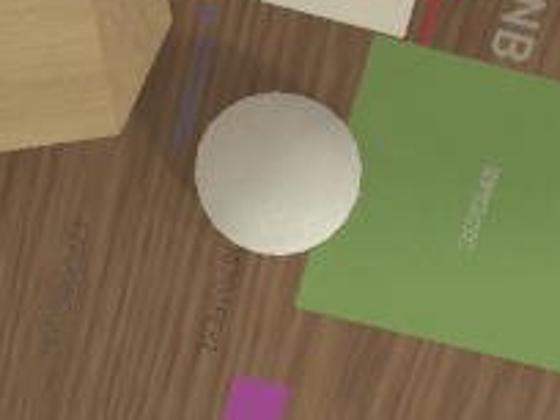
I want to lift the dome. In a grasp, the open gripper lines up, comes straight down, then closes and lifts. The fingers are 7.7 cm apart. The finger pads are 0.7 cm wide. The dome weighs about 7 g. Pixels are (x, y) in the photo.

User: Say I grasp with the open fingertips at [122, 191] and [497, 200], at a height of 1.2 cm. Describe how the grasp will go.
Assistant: It slips out of the fingers as they lift.
